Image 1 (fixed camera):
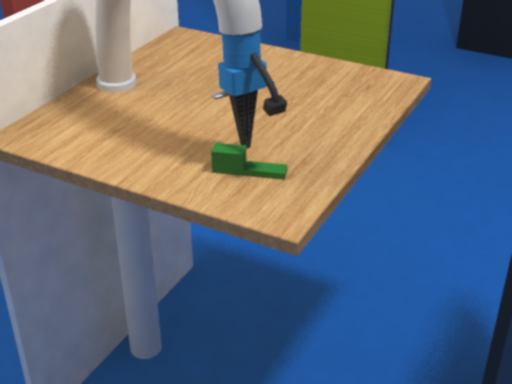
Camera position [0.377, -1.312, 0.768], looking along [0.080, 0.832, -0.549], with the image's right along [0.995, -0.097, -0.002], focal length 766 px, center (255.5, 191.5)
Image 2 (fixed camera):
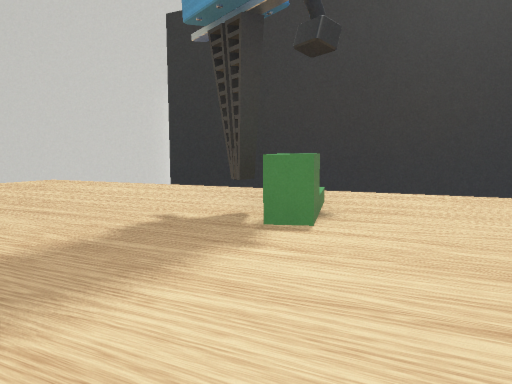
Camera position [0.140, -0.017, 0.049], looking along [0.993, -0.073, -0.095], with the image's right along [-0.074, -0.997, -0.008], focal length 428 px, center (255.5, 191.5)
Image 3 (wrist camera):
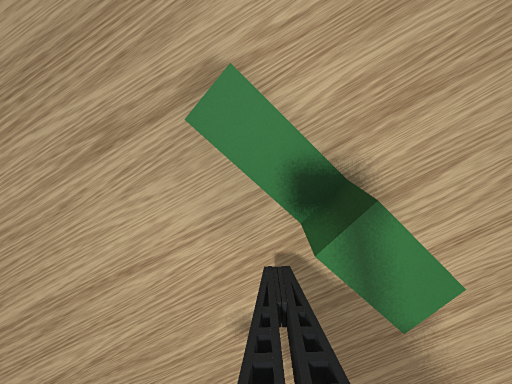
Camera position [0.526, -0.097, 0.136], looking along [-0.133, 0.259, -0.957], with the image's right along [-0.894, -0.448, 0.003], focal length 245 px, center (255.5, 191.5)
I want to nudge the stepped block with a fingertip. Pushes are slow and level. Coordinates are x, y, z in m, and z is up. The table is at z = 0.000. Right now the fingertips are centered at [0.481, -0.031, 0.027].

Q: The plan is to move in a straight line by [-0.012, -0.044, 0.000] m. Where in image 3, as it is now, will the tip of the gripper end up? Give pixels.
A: [343, 216]

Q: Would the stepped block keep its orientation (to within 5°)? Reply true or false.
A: false

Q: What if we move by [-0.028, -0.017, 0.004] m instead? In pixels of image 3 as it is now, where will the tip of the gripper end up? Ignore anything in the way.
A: [342, 277]
